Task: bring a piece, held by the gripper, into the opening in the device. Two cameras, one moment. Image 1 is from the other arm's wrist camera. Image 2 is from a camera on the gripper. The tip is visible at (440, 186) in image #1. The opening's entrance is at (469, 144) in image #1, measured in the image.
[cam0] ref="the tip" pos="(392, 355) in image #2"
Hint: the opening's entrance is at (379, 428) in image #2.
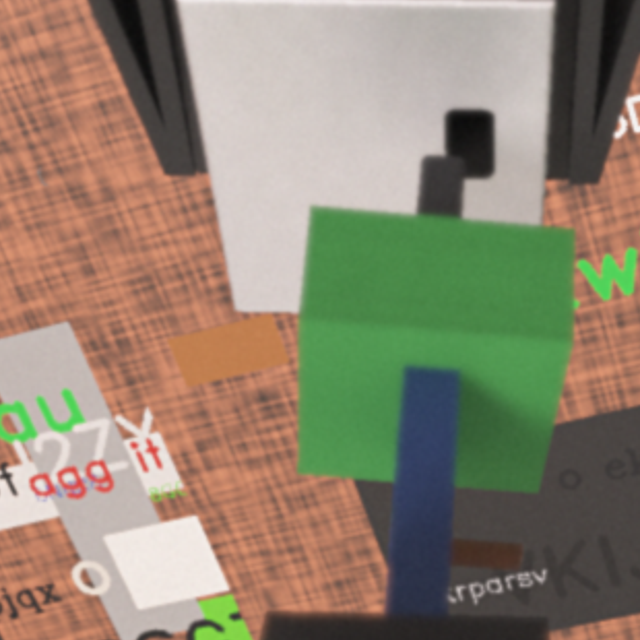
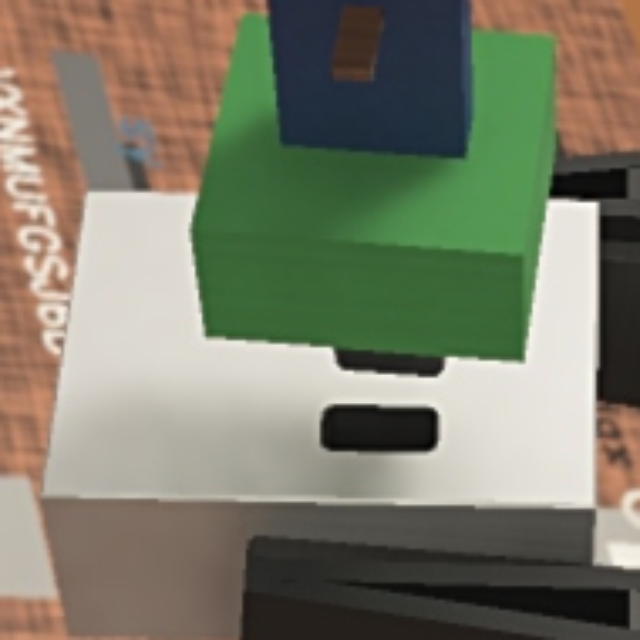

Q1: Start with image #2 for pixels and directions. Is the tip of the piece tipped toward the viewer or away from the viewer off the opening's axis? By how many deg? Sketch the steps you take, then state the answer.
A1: Tip at (392, 355)
20 mm back along its center line: (377, 130)
If it were straight, that would be at (382, 133)
The difference has a component of 3.1 px away from the viewer
At about 12.52 px/mm, that's 3.1 / 12.52 = 0.2 mm
Its tail end leans asin(0.2 / 20) = 1° that way, so its tip points toward the viewer
=> 1° toward
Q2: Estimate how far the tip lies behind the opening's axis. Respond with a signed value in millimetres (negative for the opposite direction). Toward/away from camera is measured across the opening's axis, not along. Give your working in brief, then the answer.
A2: Image #2: tip at (392, 355), opening at (379, 428)
Image #1: tip at (440, 186), opening at (469, 144)
Let g be the gap along the axis, d the offset away from image #2's camera, and s the offset to the right in image #2
s ≈ 1.0 mm
In image #2 it looks 4.6 mm out along the axis: 0.62 g + 0.78 d = 4.6
In image #1 it looks -2.1 mm across the axis (right is positive): -0.99 d - 0.11 s = -2.1
Solving: g = 4.9 mm, d = 2.0 mm
=> 2.0
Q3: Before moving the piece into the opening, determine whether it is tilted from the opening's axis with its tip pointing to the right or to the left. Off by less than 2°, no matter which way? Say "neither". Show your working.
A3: Tip at (392, 355)
20 mm back along its center line: (377, 130)
If it were straight, that would be at (382, 133)
The difference has a component of 4.9 px to the left
At about 17.33 px/mm, that's 4.9 / 17.33 = 0.3 mm
Its tail end leans asin(0.3 / 20) = 1° that way, so its tip points to the right
=> neither
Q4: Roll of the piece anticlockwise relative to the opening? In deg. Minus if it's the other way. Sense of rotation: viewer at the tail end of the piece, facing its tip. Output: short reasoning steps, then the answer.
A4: Across its tip, its midline runs from (337, 351) to (447, 359)
Matched to the opening, that would run from (336, 354) to (447, 356)
So it's rolled about 5° clockwise
=> -5
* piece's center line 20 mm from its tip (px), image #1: (426, 411)
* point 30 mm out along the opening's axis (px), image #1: (457, 478)
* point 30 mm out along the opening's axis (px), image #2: (363, 95)
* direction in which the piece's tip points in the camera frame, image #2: [0.01, 0.61, 0.79]
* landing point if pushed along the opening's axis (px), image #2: (394, 404)
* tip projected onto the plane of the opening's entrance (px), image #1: (442, 136)
